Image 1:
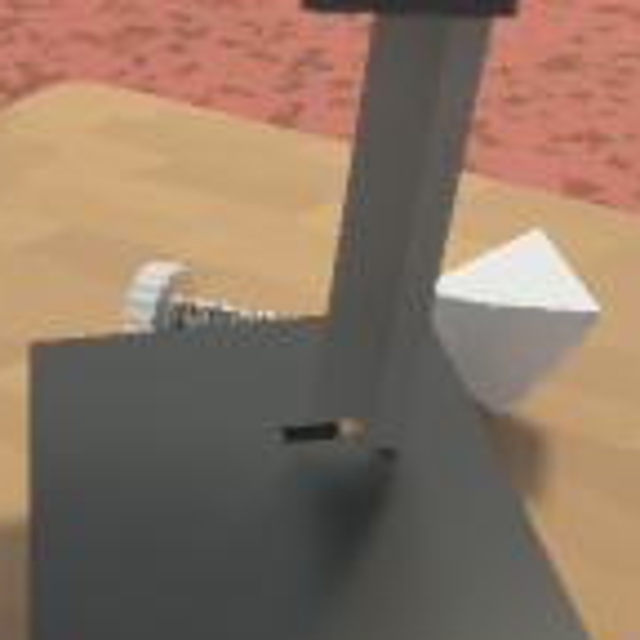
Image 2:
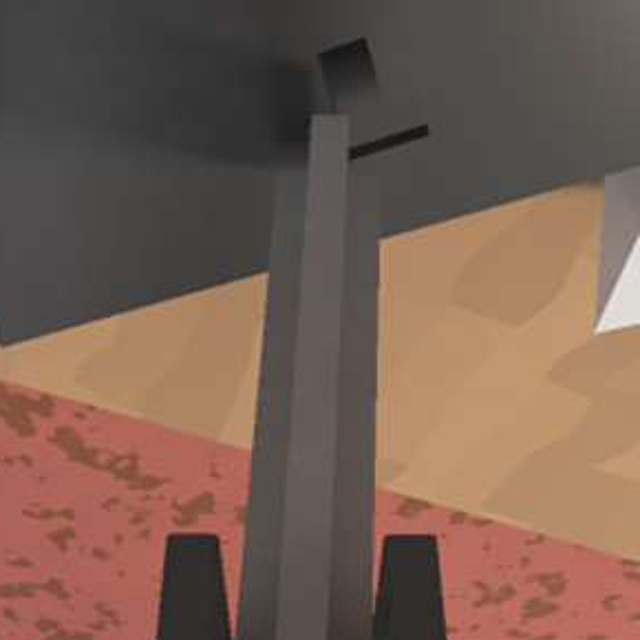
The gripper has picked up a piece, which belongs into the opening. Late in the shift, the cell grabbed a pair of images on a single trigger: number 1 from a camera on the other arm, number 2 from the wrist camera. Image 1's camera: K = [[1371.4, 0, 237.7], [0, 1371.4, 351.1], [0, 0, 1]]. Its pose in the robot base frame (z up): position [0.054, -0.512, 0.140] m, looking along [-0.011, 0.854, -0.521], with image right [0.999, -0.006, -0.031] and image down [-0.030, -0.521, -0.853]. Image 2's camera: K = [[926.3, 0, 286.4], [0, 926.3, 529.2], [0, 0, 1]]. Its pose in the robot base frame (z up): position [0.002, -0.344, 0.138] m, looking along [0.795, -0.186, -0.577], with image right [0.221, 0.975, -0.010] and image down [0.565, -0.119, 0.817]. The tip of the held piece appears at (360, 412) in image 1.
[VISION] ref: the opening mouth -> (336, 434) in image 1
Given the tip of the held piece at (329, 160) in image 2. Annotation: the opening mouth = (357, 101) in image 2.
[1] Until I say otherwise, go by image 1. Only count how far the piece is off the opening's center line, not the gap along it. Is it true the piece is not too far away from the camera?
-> Yes

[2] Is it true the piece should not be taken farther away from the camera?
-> No

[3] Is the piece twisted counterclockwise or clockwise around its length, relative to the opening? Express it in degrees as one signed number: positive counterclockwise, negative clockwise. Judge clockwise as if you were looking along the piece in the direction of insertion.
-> -19

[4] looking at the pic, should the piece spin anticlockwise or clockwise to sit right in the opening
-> anticlockwise

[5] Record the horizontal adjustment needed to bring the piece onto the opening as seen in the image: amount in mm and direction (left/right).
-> 3.3 mm left

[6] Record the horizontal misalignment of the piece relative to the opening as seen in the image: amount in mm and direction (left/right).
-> 3.3 mm right

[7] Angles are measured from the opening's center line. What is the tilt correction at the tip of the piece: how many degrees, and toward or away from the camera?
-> 4° toward the camera

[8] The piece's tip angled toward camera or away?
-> away

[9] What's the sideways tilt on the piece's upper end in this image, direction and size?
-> Right, 7°

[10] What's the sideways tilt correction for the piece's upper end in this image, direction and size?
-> Left, 7°
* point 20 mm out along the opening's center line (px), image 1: (337, 313)
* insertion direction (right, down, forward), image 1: [0.03, 0.85, 0.52]
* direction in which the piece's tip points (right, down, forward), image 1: [-0.09, 0.81, 0.58]
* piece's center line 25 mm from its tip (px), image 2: (320, 317)
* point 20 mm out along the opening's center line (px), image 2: (363, 199)
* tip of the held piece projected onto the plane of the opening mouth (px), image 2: (328, 130)
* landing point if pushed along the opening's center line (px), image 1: (359, 451)

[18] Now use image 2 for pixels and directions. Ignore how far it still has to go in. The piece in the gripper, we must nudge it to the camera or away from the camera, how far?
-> To the camera, 3.5 mm.

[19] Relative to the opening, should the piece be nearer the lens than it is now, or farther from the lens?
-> Nearer

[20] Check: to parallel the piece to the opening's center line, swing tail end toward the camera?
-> yes

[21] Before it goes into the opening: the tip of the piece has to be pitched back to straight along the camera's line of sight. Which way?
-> Away from the lens
